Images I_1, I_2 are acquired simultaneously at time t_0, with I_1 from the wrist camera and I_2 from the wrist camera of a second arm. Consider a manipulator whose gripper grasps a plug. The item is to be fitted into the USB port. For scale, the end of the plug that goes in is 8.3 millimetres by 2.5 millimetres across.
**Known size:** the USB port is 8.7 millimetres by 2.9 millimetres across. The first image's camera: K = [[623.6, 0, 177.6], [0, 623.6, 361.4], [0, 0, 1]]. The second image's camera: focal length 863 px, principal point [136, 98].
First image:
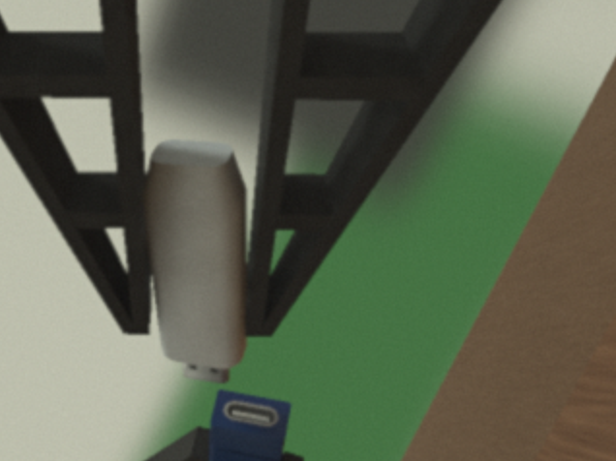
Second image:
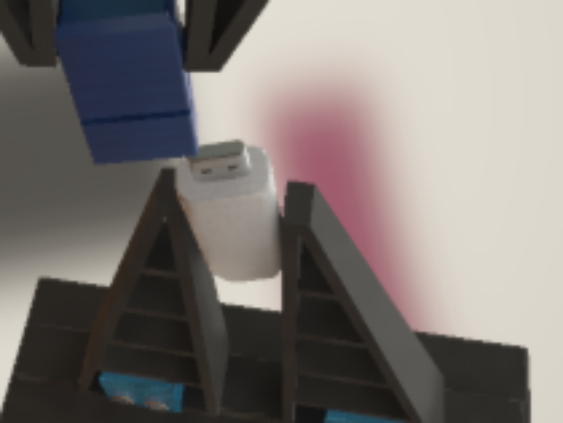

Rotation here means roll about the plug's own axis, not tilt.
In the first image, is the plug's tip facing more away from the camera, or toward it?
Away
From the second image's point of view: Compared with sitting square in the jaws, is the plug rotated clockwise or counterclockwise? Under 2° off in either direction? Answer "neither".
Counterclockwise
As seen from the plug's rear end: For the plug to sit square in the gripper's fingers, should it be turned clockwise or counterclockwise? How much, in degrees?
Counterclockwise, 14.4°
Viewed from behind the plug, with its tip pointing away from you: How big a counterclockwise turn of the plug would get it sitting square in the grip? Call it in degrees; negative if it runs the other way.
14.4
